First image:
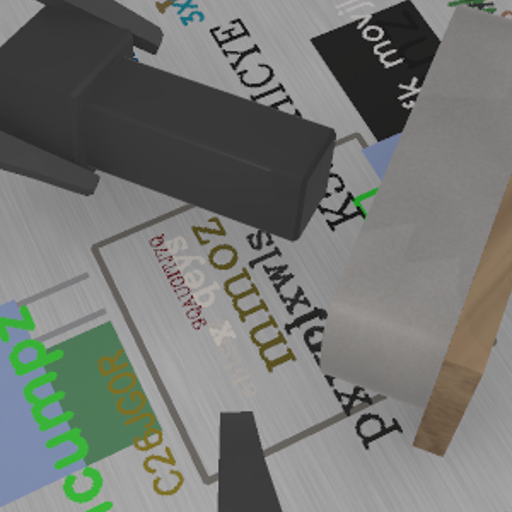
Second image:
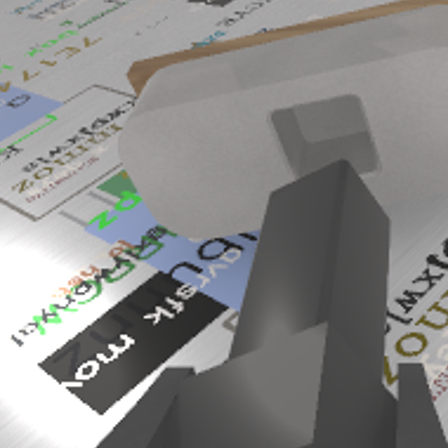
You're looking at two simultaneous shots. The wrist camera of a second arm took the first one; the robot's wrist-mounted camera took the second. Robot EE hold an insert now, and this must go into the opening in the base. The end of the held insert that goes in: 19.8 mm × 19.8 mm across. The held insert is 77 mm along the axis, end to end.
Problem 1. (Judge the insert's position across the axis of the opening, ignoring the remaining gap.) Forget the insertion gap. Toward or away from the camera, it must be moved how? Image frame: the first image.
Toward the camera

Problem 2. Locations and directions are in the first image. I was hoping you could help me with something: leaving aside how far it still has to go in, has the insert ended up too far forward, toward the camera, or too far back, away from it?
back

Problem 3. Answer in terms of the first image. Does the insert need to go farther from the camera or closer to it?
Closer to the camera, by 5 mm.

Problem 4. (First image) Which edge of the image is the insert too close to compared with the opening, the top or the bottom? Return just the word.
bottom

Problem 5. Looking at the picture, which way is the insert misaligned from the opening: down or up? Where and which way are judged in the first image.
Down
